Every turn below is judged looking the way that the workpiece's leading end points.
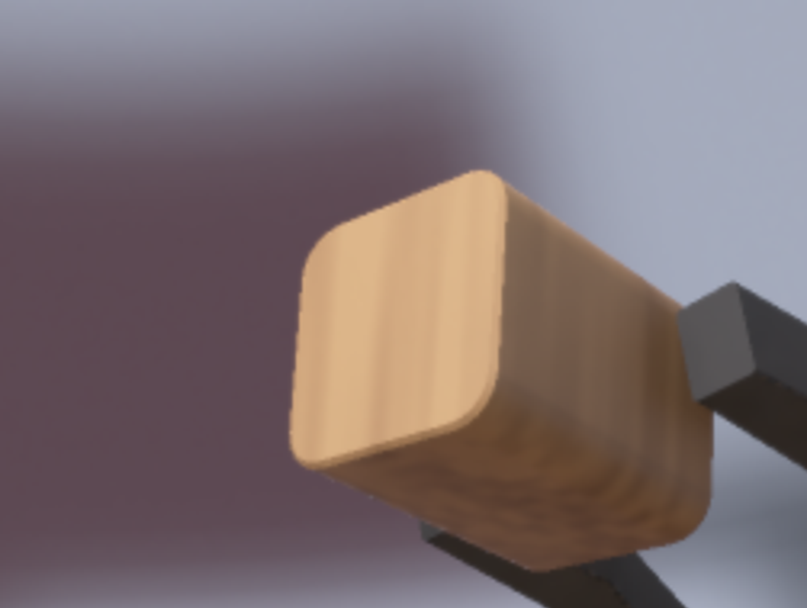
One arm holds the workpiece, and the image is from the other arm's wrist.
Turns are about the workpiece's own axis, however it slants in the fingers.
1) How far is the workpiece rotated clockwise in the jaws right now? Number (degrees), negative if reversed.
-13
